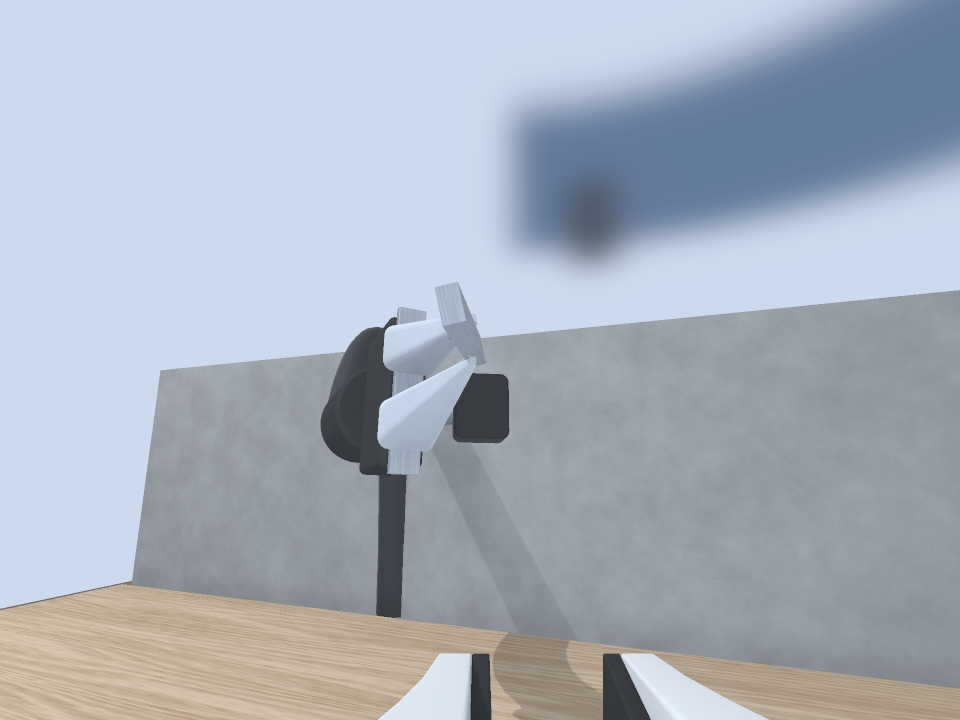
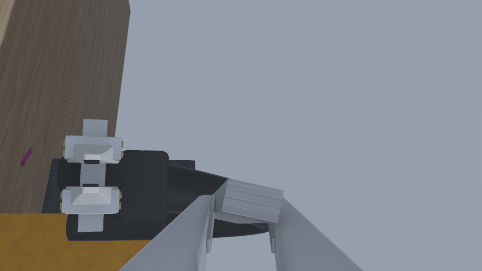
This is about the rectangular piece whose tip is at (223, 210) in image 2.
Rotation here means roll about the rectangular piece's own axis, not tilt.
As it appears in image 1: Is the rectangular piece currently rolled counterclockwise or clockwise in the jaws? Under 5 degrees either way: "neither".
Counterclockwise
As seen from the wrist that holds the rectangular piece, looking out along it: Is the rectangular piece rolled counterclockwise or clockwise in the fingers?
Clockwise
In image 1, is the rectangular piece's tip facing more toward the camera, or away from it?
Toward
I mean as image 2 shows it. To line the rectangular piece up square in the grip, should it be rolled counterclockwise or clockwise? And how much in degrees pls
12 degrees counterclockwise
